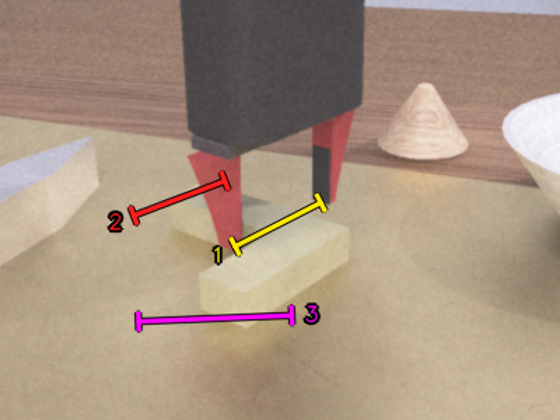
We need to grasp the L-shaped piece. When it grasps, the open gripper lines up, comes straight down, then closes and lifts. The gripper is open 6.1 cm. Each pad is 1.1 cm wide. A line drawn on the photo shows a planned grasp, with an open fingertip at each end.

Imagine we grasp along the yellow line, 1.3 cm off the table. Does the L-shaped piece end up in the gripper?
Yes
